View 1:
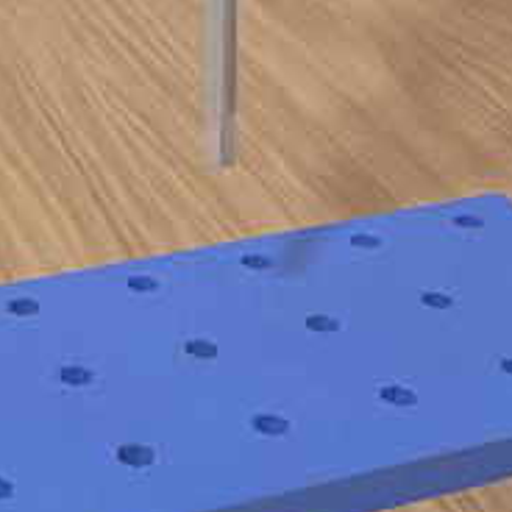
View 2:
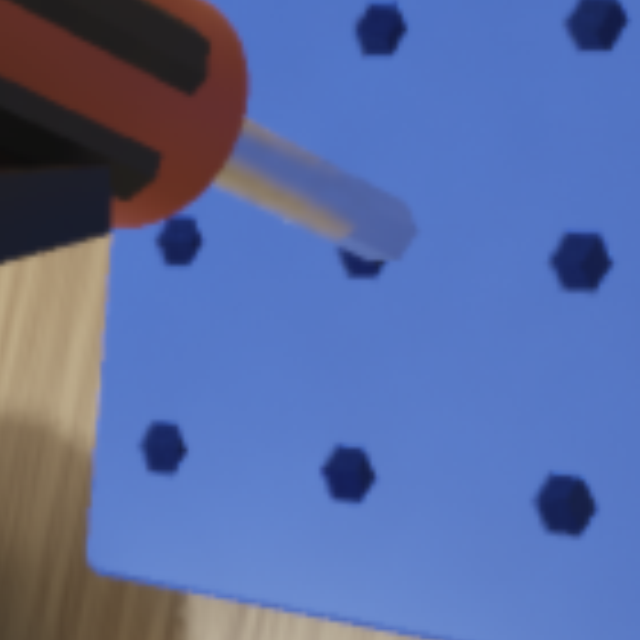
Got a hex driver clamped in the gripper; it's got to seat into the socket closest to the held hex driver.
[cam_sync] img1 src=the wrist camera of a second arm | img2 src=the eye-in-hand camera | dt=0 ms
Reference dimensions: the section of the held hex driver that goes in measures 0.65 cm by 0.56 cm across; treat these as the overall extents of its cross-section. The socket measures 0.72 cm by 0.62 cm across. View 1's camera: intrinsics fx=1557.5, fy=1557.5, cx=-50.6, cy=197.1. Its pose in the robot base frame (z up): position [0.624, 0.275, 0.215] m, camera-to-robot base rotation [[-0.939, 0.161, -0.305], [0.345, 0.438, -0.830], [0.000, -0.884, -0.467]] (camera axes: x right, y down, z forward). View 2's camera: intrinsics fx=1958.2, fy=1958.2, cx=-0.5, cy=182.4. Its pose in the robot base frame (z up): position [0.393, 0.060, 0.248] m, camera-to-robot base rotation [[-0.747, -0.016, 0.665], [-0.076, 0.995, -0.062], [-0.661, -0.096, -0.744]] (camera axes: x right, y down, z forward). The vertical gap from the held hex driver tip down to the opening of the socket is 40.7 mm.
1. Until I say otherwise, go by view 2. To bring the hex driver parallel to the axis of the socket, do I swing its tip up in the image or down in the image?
Up

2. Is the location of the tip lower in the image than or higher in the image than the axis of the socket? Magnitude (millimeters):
0.0 mm

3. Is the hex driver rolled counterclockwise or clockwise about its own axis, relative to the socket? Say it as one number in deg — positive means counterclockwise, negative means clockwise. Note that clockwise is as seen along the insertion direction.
1

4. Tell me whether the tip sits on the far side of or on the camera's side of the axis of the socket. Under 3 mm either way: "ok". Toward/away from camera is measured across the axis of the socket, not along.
ok
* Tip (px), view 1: (219, 163)
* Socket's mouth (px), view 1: (202, 347)
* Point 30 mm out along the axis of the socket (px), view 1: (215, 214)
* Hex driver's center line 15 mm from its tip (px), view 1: (219, 84)
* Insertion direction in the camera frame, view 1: [0.00, 0.88, 0.47]
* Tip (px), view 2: (389, 232)
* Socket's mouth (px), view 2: (580, 261)
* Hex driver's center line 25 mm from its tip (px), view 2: (245, 160)
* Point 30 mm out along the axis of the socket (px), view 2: (445, 241)
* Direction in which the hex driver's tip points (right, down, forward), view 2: [0.63, 0.26, 0.73]
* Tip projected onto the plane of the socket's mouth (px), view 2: (579, 261)
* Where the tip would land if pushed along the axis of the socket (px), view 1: (202, 347)
